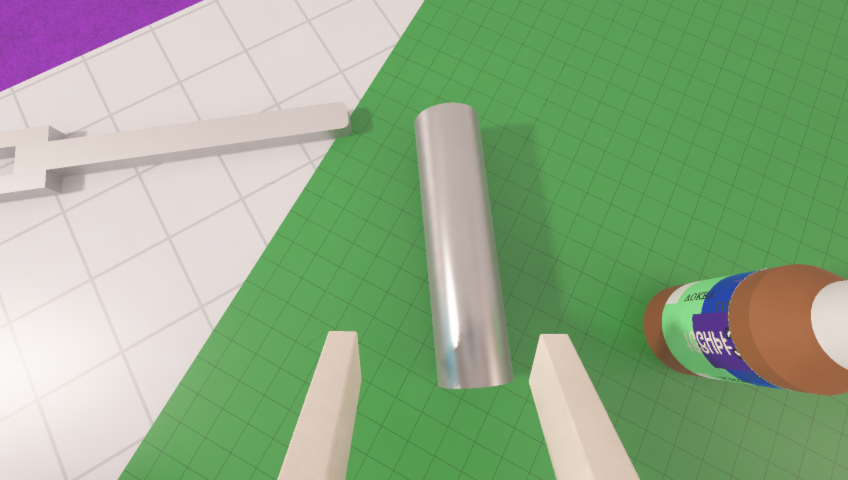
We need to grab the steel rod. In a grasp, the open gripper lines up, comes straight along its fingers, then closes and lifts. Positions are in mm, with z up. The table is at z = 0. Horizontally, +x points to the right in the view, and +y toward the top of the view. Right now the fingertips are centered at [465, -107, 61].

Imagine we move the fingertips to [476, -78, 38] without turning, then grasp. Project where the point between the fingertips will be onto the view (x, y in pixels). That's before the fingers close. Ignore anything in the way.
[468, 281]

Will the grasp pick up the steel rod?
No.

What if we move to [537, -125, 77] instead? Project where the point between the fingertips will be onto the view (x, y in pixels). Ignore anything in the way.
[705, 429]

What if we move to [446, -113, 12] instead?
[396, 367]
